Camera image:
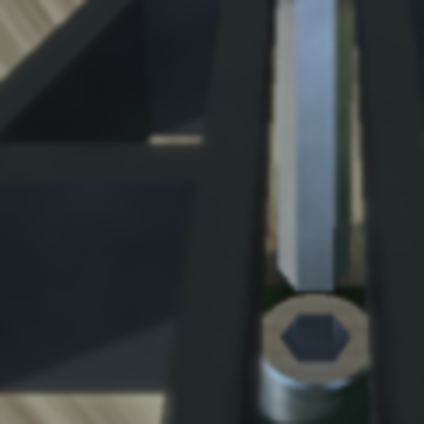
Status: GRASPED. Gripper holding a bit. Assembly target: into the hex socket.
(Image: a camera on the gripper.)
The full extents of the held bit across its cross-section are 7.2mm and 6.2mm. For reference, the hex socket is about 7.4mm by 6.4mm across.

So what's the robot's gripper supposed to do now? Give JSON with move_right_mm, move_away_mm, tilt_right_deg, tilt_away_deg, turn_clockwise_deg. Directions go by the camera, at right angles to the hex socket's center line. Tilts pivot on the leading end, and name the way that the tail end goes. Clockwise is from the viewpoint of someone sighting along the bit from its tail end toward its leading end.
{"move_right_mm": 0.1, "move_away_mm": 0.0, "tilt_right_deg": 0, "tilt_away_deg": 0, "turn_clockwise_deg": 0}
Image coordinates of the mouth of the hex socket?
(315, 337)
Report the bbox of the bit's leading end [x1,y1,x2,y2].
[285, 251, 343, 290]
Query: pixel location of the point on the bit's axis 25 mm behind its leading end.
(315, 56)
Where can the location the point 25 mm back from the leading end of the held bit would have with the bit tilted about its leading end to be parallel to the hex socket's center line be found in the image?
(314, 57)
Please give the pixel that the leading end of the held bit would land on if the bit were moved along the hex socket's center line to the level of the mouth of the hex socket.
(314, 337)
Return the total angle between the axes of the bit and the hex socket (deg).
0°
